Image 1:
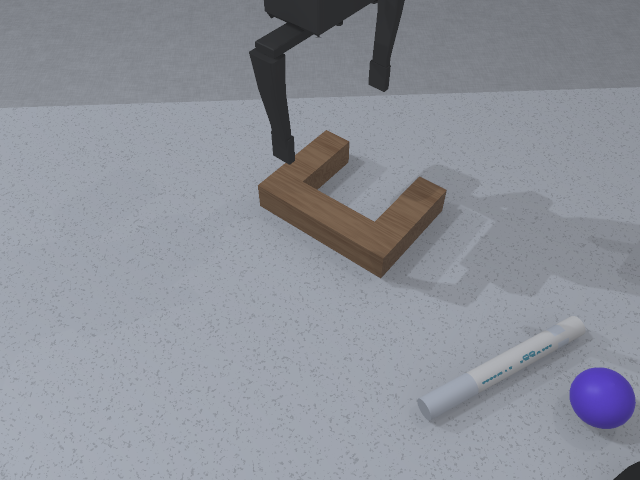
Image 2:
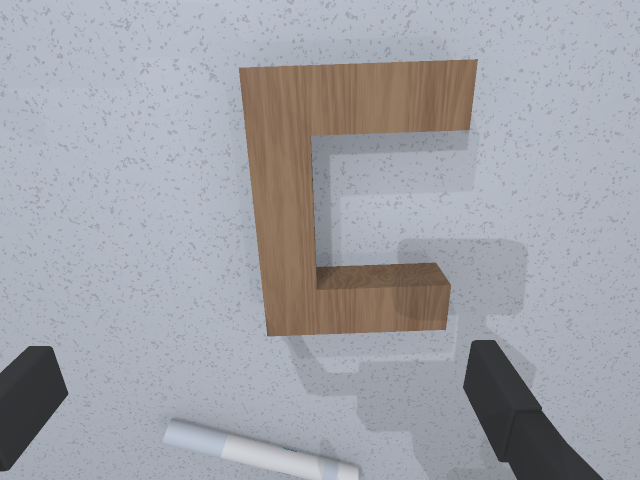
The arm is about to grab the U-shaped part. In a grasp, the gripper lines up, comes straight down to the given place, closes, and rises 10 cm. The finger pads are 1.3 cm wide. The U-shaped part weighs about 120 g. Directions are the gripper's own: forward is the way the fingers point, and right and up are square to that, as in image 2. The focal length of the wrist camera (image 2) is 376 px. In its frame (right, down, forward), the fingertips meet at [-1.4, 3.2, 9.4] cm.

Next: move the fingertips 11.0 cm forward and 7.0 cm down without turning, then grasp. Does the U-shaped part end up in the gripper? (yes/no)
no
